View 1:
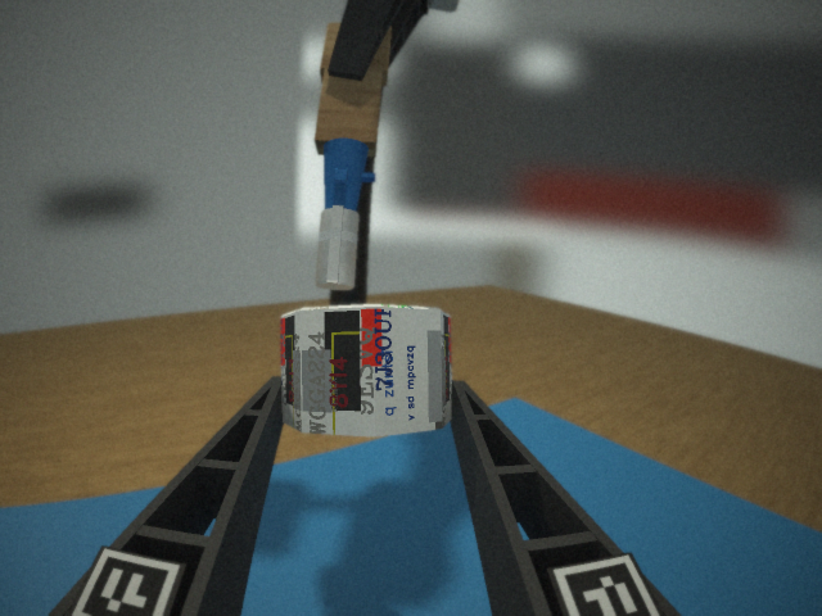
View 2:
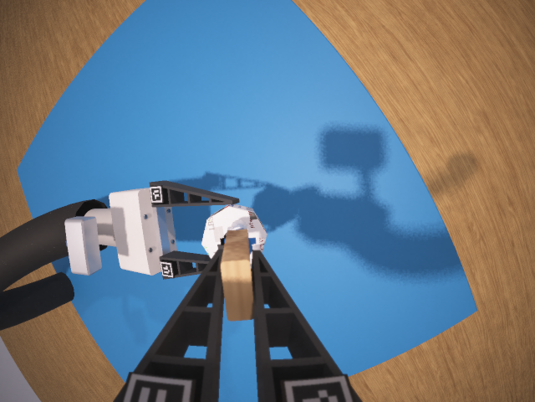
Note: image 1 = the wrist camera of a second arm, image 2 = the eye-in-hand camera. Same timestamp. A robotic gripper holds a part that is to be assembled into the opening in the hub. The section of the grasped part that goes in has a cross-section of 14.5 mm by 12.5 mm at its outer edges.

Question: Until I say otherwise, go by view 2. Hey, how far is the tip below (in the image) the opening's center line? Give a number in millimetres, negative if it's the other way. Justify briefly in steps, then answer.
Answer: Tip at [239, 228], opening at [232, 240]
Gap along the axis ≈ 9.2 mm
Pushed straight in, it lands at [239, 225]
Its miss has a component of 14.2 px toward the top of the picture
Scale that way ≈ 1.29 px/mm
Offset = 14.2 / 1.29 = 11.0 mm
So: -11.0

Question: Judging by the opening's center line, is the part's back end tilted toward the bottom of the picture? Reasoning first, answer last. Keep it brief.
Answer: Tip at [239, 228]
50 mm back along its center line: [238, 248]
If it were straight, that would be at [238, 243]
The difference has a component of 5.4 px toward the bottom of the picture
At about 1.76 px/mm, that's 5.4 / 1.76 = 3.1 mm
Its back end leans asin(3.1 / 50) = 4° that way, so its tip points toward the top of the picture
So: Yes

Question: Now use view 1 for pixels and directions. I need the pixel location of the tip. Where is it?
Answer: [334, 287]

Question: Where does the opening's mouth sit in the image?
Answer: [368, 313]

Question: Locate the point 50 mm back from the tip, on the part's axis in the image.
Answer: [346, 144]

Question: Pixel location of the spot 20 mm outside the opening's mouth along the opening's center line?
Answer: [368, 248]

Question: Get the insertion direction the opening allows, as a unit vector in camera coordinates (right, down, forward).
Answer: [0.02, 1.00, -0.09]

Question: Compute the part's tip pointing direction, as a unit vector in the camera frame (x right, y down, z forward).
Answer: [-0.05, 0.99, -0.10]

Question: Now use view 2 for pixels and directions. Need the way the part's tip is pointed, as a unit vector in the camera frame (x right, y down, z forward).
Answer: [-0.06, -0.16, 0.99]

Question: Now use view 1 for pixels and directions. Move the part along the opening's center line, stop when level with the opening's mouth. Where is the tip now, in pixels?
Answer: [334, 316]
